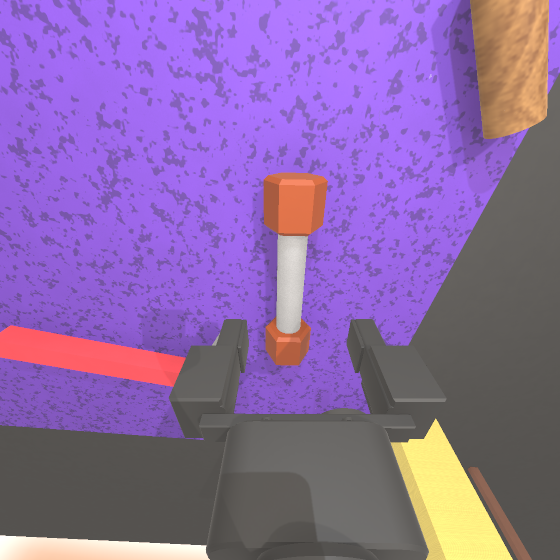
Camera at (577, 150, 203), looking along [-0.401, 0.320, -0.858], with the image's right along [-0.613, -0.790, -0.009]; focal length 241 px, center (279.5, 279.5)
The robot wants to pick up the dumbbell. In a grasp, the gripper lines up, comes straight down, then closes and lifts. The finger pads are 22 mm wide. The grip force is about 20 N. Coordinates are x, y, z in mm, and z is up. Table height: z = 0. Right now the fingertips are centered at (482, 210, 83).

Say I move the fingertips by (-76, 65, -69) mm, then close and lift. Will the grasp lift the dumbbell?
No

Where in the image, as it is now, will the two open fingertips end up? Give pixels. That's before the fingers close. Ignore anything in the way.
(257, 355) and (316, 355)

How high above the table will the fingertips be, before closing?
13 mm

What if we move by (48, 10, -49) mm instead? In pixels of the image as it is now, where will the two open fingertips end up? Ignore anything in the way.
(205, 257) and (291, 257)

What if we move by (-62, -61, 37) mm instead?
(394, 393) and (514, 393)

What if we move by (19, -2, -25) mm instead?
(237, 291) and (329, 290)

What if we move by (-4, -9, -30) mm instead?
(264, 302) and (351, 302)

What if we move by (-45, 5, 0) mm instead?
(283, 370) and (372, 370)

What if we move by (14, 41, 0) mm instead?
(190, 346) and (286, 346)

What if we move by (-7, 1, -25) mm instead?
(257, 316) and (344, 316)

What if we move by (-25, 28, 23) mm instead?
(237, 397) and (338, 397)
